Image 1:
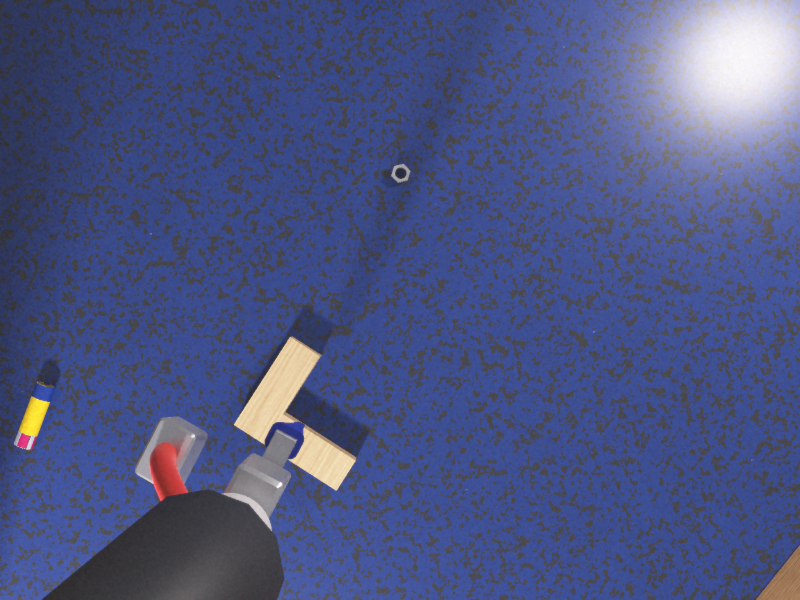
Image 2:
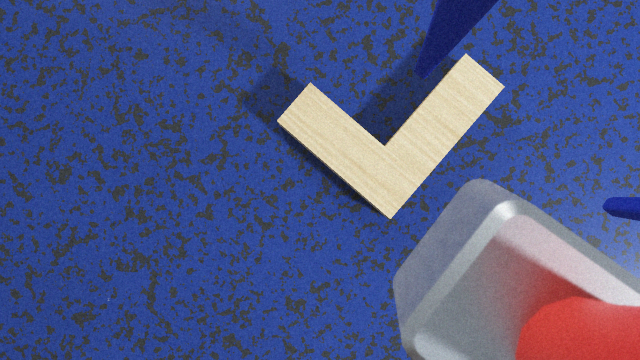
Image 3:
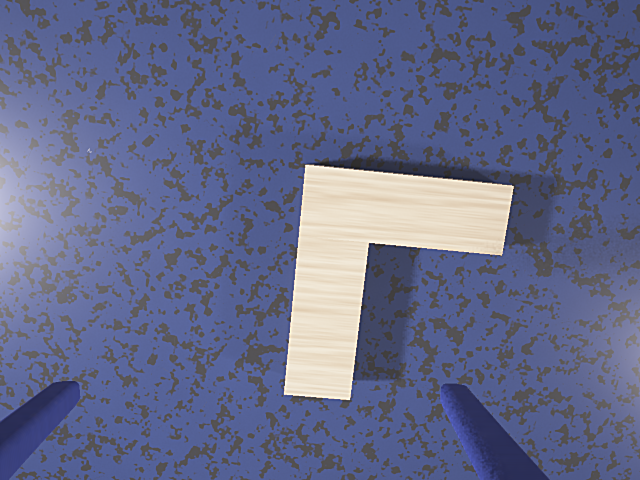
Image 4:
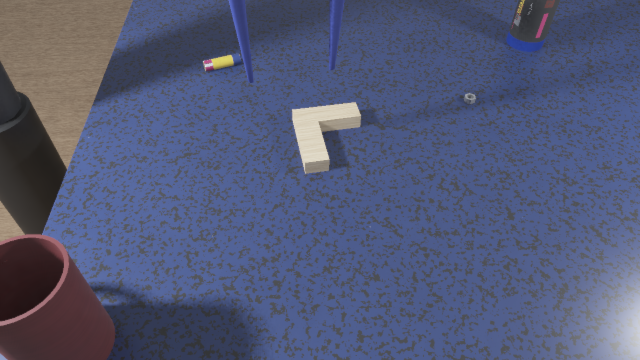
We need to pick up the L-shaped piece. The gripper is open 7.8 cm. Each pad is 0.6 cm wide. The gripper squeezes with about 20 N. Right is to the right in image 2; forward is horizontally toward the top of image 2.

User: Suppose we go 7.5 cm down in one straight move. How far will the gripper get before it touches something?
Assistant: All the way
